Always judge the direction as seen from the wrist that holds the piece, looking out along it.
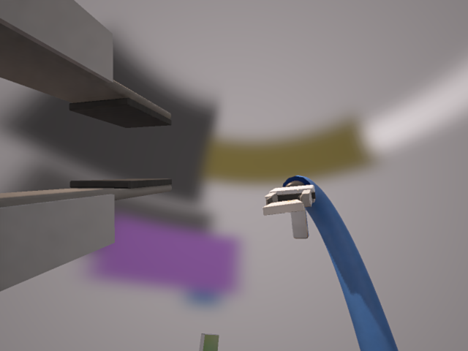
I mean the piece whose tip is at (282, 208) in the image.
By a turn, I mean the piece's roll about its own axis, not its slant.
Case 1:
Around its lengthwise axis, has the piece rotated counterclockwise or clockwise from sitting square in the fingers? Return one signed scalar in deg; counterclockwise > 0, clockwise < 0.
-4
